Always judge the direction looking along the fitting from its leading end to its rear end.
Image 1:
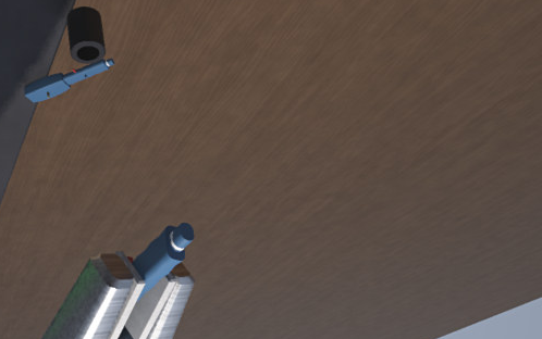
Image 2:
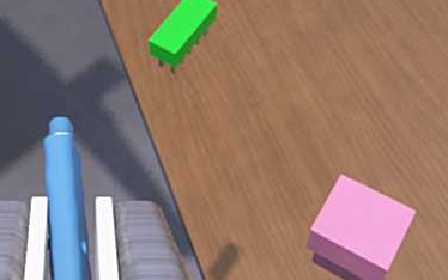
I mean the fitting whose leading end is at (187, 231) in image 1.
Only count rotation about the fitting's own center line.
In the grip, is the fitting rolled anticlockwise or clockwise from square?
Clockwise
